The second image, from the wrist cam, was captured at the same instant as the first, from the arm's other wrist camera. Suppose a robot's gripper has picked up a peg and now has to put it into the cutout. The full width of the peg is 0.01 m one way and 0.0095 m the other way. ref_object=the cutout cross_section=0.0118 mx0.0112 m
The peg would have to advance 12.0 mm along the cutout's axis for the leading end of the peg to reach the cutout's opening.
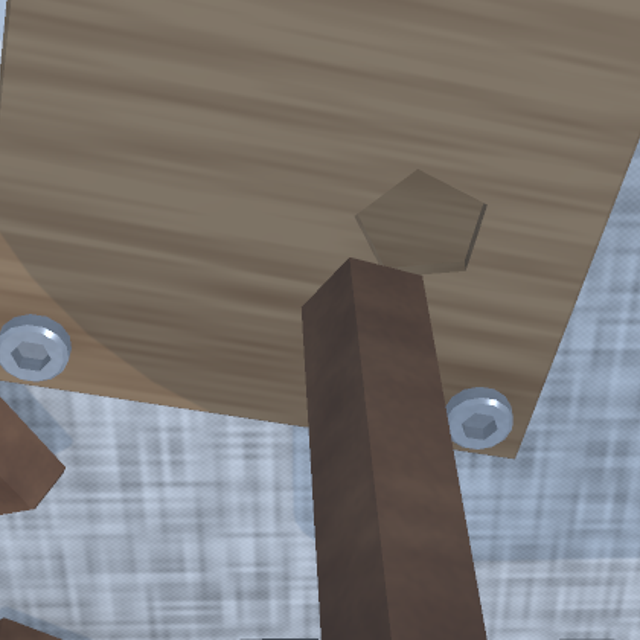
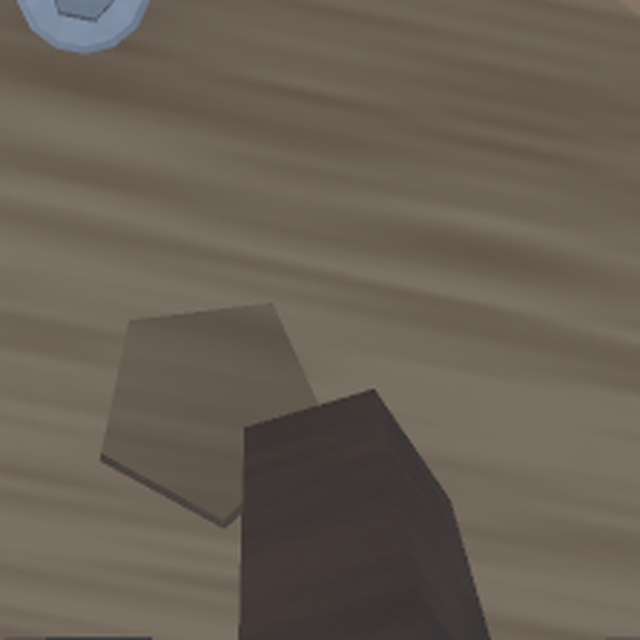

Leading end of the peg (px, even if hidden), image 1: [366, 301]
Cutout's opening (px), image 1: [422, 228]
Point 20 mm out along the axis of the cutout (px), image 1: [437, 372]
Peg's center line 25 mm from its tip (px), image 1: [395, 540]
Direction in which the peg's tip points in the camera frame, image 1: [-0.10, -0.59, 0.80]
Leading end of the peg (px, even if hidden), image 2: [335, 493]
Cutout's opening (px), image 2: [211, 409]
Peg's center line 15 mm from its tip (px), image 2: [346, 590]
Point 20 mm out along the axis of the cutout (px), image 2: [228, 535]
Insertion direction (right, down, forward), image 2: [-0.08, -0.06, 1.00]
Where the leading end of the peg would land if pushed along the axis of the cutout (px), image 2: [315, 422]
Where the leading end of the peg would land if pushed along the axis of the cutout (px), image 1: [363, 220]
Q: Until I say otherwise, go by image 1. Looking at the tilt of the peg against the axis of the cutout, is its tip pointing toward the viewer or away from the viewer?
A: Toward
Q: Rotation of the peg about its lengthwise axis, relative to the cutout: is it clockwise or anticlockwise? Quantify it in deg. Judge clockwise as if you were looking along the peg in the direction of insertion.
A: Anticlockwise, 10 degrees
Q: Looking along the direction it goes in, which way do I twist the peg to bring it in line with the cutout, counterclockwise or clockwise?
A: Twist it 10° clockwise.
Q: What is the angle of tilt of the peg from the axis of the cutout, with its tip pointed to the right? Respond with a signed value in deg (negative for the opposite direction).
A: -3
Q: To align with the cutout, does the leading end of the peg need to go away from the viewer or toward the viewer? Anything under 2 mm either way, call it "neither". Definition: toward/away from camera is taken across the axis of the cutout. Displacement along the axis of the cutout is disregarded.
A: neither
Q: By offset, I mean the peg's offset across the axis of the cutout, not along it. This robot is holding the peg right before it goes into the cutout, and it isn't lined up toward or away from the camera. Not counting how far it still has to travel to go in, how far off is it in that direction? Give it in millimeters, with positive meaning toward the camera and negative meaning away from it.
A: +1.3 mm
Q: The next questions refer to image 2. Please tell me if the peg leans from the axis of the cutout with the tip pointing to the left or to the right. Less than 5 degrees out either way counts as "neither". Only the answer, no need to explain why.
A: neither
